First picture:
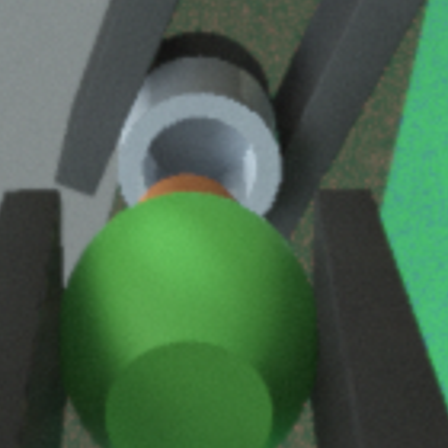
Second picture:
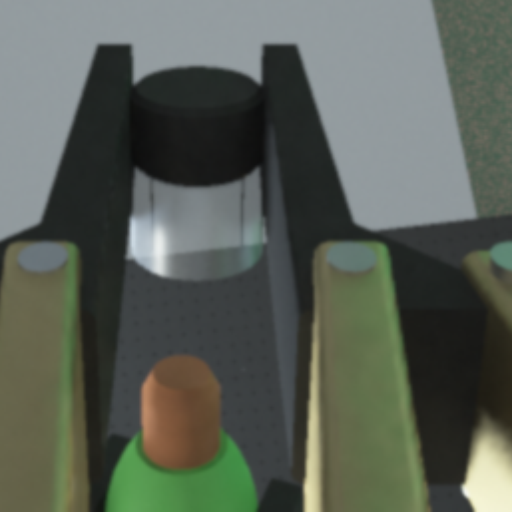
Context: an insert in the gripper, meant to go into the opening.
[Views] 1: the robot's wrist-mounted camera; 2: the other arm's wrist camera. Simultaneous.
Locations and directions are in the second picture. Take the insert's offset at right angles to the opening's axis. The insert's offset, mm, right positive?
-2 mm
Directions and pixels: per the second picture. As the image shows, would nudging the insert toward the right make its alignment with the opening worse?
No
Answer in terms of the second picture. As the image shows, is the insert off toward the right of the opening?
No
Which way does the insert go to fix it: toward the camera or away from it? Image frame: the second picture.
Away from the camera, 2 mm.
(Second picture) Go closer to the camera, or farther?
Farther.
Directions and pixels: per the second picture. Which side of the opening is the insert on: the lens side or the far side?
the lens side
